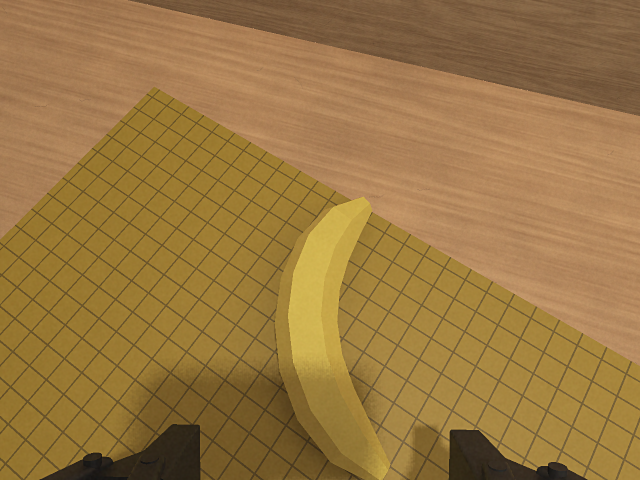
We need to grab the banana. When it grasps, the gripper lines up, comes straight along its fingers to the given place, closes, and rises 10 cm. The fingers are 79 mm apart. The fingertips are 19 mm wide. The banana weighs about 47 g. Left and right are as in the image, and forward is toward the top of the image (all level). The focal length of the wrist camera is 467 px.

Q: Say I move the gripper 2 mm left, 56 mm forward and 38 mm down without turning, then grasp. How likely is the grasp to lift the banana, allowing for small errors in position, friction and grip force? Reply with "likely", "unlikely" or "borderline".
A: likely

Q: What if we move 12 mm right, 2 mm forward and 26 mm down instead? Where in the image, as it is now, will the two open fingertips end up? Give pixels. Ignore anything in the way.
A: [251, 444] and [466, 449]

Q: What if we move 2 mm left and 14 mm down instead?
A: [205, 453] and [435, 457]
